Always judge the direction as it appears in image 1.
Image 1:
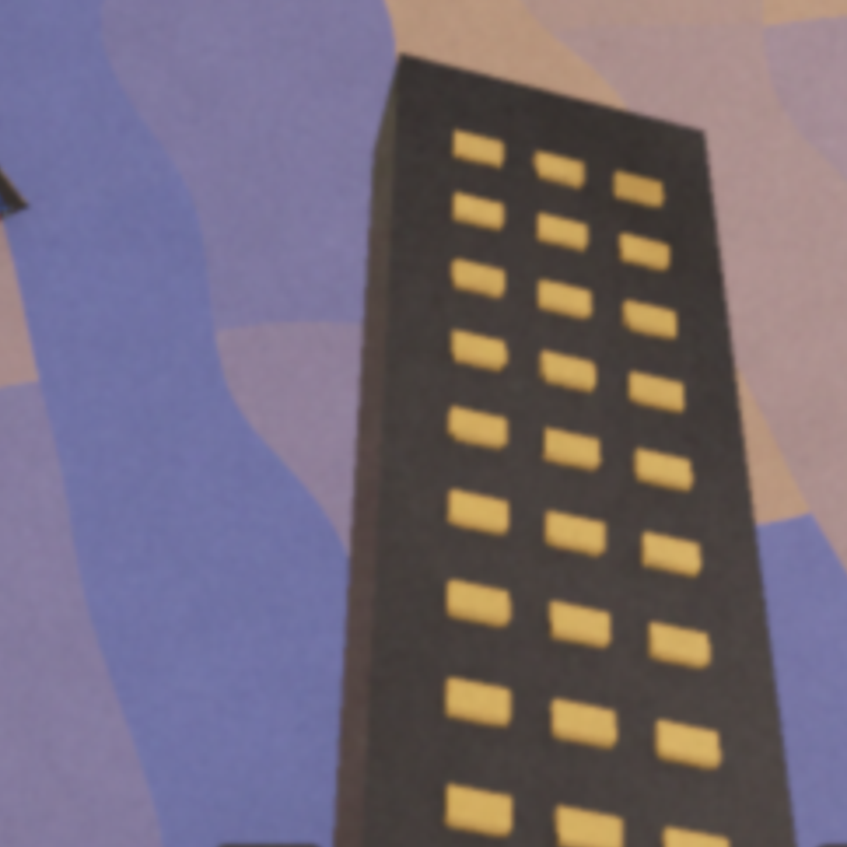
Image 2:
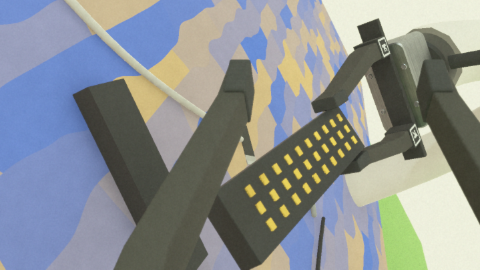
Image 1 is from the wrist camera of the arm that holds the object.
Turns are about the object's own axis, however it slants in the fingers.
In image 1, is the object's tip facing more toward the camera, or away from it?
away
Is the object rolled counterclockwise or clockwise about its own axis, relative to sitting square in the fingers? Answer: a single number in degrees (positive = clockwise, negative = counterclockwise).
15
